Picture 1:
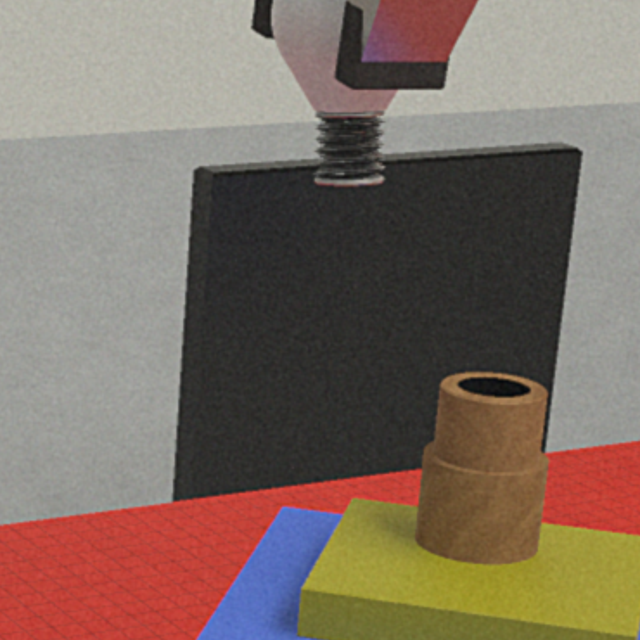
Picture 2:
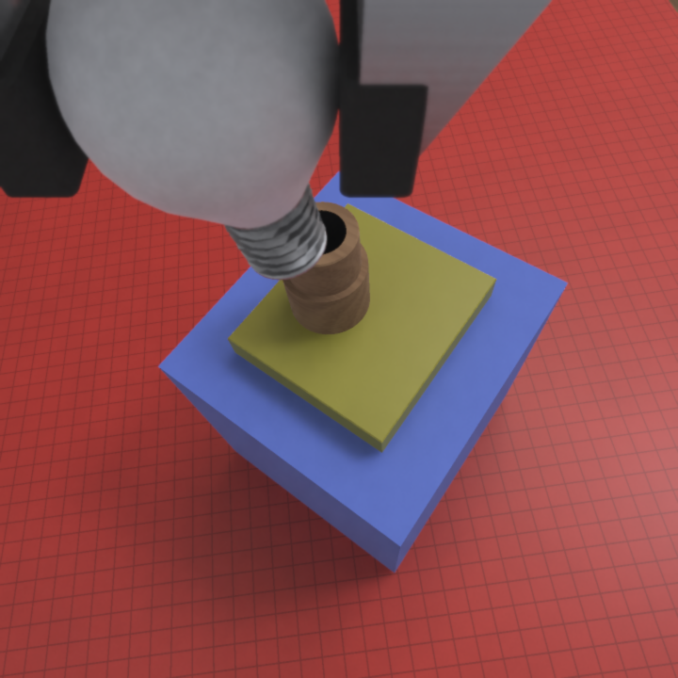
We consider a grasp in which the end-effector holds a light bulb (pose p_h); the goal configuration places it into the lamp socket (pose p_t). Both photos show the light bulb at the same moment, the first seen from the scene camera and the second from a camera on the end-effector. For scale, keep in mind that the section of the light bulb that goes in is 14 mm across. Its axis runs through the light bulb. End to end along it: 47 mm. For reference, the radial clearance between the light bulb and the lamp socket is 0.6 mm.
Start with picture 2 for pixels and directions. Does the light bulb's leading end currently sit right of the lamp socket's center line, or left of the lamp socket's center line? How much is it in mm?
7 mm left
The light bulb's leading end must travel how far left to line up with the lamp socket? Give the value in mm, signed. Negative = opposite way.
-7
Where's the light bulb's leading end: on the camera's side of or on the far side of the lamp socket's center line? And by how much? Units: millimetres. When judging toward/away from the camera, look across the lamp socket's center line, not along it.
37 mm to the camera's side
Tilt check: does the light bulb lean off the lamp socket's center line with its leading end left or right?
right
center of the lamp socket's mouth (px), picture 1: [494, 387]
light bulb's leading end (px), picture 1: [349, 182]
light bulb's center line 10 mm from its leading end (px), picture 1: [349, 130]
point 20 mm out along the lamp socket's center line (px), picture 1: [504, 293]
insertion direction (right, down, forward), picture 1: [-0.03, 0.93, 0.37]
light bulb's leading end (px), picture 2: [287, 246]
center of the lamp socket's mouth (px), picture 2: [318, 232]
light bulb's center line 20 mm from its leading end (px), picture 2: [242, 156]
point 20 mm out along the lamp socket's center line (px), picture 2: [309, 178]
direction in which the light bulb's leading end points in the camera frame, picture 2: [0.21, 0.44, 0.87]
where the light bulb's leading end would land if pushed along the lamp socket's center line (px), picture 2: [317, 360]
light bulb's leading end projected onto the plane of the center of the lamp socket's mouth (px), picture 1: [329, 398]
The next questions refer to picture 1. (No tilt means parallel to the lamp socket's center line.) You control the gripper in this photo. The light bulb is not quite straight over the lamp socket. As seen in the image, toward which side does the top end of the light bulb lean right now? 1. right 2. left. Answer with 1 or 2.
2
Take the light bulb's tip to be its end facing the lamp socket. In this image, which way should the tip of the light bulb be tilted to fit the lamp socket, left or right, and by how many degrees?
Left, 4 degrees
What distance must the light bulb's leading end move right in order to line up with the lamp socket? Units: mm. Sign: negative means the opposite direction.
33
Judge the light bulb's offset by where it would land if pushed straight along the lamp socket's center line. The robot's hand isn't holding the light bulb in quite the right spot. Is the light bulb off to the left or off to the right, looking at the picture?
It's off to the left.
